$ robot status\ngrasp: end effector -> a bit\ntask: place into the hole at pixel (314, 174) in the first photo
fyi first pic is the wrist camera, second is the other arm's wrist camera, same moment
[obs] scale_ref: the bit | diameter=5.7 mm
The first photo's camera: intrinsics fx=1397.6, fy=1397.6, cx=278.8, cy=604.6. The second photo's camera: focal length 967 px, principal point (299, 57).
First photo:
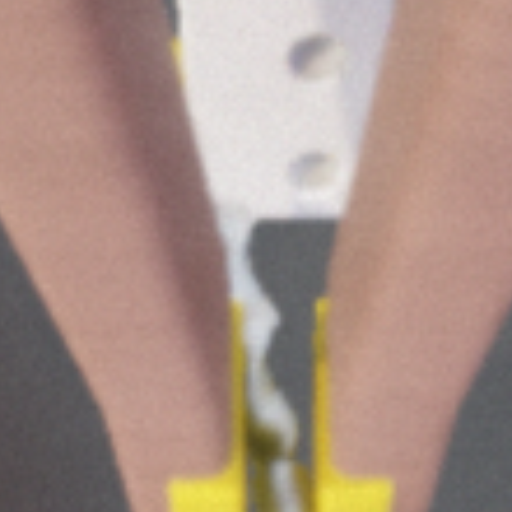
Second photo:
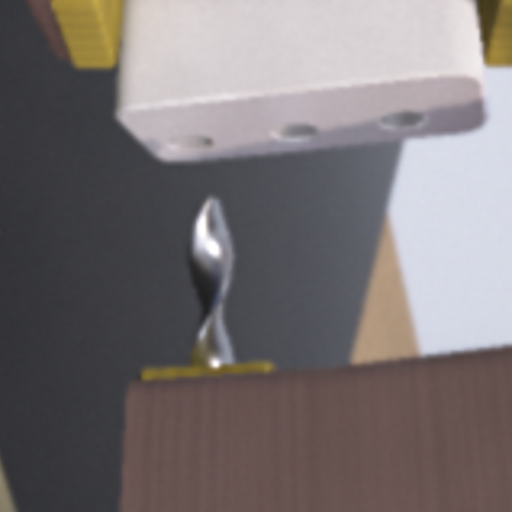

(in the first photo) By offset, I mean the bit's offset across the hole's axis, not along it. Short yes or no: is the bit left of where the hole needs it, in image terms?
Yes
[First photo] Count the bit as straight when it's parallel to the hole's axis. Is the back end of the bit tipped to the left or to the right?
right
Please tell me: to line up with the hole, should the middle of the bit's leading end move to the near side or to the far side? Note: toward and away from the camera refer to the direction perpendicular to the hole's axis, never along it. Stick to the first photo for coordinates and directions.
far side
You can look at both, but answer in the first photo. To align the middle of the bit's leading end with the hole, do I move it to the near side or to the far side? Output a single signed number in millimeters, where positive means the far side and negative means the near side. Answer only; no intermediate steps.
6
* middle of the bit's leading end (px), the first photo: (227, 209)
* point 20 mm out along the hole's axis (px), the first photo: (317, 301)
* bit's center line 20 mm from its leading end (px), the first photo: (255, 350)
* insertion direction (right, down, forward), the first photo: [0.00, -0.86, 0.52]
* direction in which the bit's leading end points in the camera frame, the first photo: [-0.16, -0.85, 0.50]
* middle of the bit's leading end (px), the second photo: (209, 201)
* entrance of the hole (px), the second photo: (189, 143)
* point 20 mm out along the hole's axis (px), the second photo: (186, 281)
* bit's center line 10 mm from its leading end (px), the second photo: (210, 281)
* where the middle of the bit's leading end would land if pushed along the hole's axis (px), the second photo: (211, 113)
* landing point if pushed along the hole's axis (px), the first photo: (229, 132)
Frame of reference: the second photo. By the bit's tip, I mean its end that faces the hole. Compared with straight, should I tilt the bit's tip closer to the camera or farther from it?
Farther from the camera.
